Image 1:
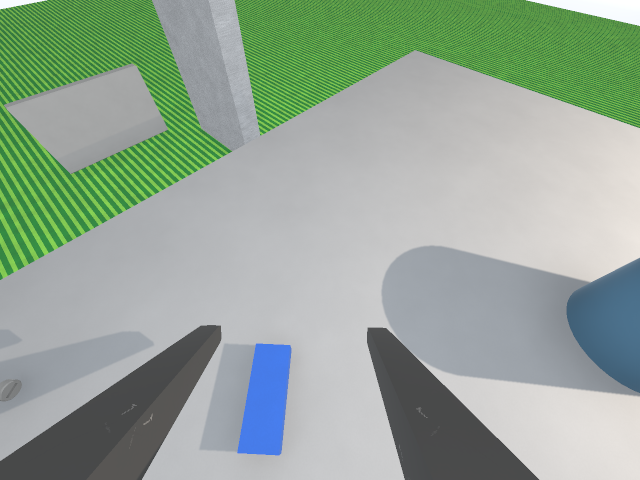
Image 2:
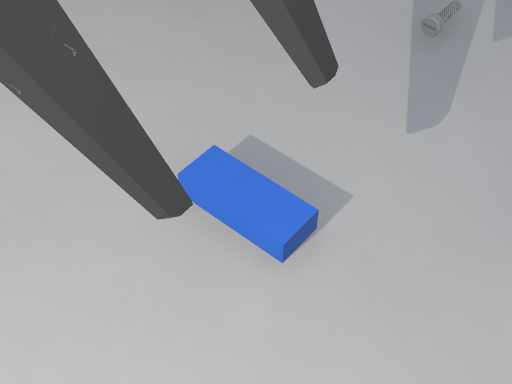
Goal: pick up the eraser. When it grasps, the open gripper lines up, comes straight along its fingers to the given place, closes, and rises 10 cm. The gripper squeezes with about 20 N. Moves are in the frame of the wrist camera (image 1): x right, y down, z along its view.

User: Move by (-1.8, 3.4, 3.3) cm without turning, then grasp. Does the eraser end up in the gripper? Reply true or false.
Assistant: false
